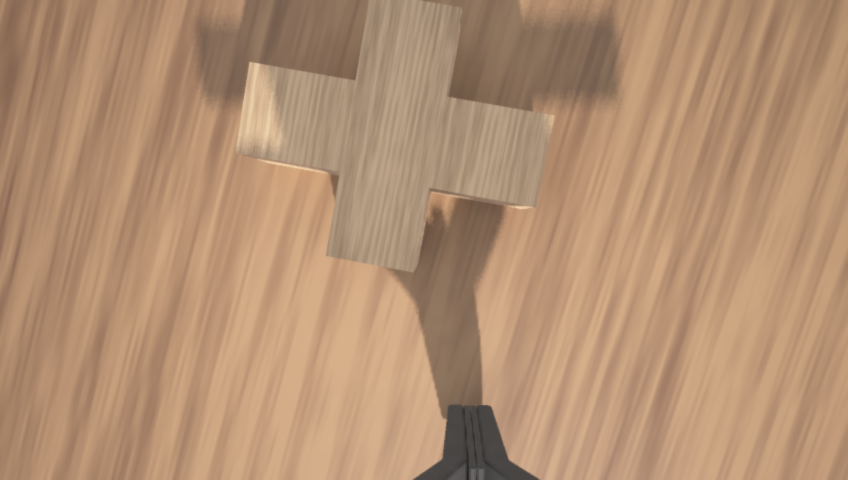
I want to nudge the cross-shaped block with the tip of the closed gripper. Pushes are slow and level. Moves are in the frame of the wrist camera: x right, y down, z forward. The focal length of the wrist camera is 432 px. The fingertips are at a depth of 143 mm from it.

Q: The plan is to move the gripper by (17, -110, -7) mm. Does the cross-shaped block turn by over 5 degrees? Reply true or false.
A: true

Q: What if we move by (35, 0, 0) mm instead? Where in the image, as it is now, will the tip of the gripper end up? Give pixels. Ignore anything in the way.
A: (574, 434)

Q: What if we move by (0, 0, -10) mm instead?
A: (472, 448)
